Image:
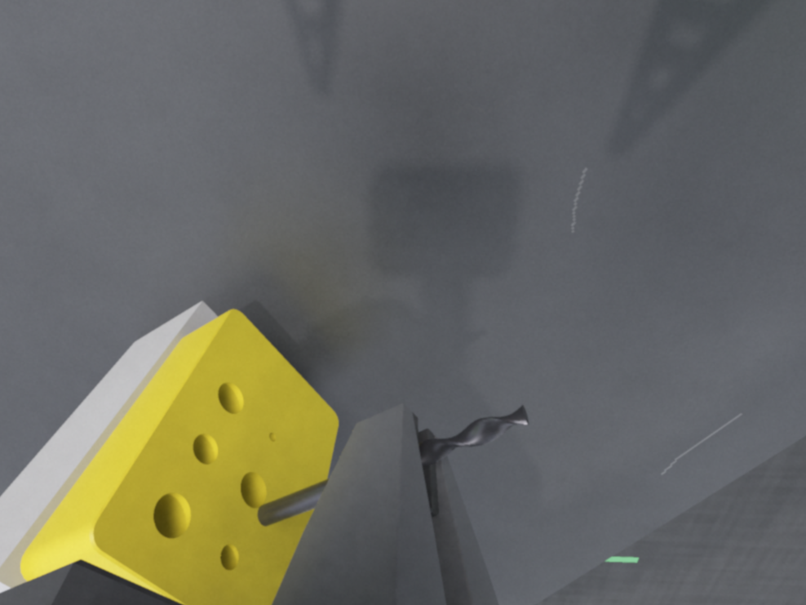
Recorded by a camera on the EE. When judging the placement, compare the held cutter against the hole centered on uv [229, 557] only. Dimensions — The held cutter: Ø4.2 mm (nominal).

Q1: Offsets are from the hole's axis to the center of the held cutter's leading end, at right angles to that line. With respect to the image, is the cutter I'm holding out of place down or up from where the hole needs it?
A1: up

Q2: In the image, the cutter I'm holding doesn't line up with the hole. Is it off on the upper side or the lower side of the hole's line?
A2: upper

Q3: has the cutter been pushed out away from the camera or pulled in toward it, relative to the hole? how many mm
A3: pushed out away from the camera, 4.2 mm

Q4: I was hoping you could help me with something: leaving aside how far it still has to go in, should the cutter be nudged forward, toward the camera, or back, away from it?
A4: forward
